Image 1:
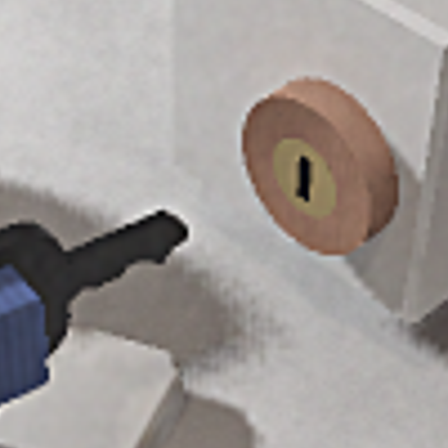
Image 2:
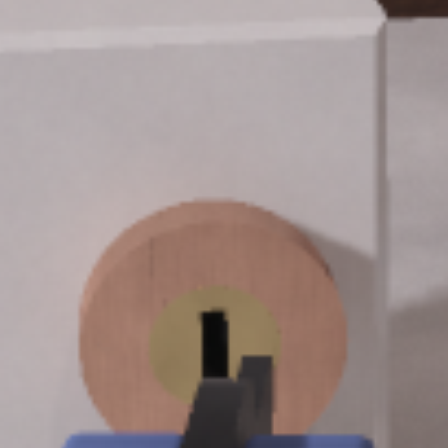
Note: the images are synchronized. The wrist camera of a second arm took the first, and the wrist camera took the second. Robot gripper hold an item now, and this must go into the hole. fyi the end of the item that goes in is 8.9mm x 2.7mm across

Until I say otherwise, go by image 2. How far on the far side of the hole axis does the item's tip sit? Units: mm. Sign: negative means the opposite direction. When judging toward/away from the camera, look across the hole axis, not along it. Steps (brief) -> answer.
Image 2: leading end at (260, 385), hole at (215, 347)
Image 1: leading end at (183, 228), hole at (304, 178)
Let g be the gap along the axis, d the offset away from image 2's camera, and s the offset to the right in image 2
s ≈ 3.8 mm
In image 2 it looks 4.3 mm out along the axis: 0.41 g + 0.91 d - 0.02 s = 4.3
In image 1 it looks 20.1 mm out along the axis: 0.81 g + 0.41 d - 0.42 s = 20.1
Solving: g = 31.5 mm, d = -9.4 mm
So: -9.4
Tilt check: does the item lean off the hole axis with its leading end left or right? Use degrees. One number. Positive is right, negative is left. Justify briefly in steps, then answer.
Leading end at (260, 385)
10 mm back along its center line: (250, 431)
If it were straight, that would be at (271, 432)
The difference has a component of 19.9 px left
At about 11.16 px/mm, that's 19.9 / 11.16 = 1.8 mm
Its back end leans asin(1.8 / 10) = 10° that way, so its leading end points right
So: 10
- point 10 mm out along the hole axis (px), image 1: (264, 205)
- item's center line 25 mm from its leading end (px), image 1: (47, 288)
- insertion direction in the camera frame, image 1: [0.71, -0.55, 0.43]
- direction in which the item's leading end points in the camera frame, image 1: [0.83, -0.43, 0.36]
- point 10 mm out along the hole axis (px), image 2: (221, 385)
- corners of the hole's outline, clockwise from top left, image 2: (200, 311), (226, 309), (229, 383), (203, 385)
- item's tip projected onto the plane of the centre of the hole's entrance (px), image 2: (233, 264)
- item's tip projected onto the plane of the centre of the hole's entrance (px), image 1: (318, 138)
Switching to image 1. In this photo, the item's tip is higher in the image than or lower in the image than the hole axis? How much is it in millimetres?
higher, 4.1 mm
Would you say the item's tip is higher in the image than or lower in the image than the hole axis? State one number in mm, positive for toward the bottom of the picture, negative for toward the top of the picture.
-4.1
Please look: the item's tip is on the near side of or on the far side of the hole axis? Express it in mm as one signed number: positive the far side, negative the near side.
-9.3
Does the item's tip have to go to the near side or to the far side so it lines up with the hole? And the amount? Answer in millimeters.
far side, 9.3 mm
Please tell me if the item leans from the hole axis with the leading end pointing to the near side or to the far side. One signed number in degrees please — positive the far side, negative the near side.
-6
